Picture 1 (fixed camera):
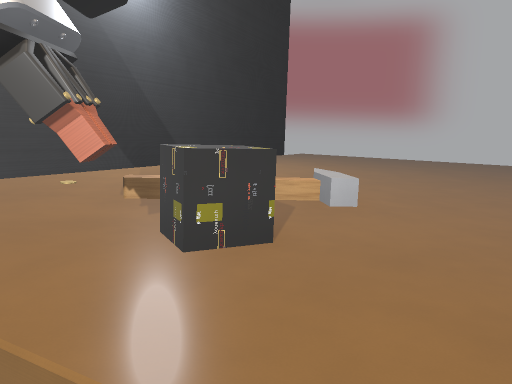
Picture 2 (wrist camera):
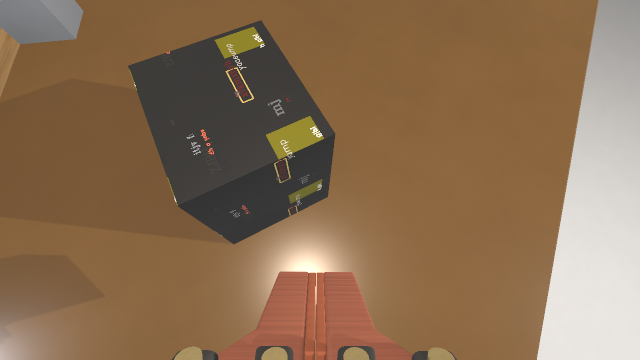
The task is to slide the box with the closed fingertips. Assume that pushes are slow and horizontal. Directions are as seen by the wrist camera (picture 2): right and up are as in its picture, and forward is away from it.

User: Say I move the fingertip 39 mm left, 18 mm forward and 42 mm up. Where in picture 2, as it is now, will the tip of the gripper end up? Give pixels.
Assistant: (211, 164)

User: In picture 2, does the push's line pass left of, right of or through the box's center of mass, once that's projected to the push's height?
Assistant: Left of it

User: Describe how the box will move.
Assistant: It slides, and turns clockwise by about 20° (seen from above).

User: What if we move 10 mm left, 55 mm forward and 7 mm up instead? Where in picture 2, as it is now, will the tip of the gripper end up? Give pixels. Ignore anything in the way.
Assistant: (297, 239)

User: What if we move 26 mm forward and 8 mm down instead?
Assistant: (316, 292)
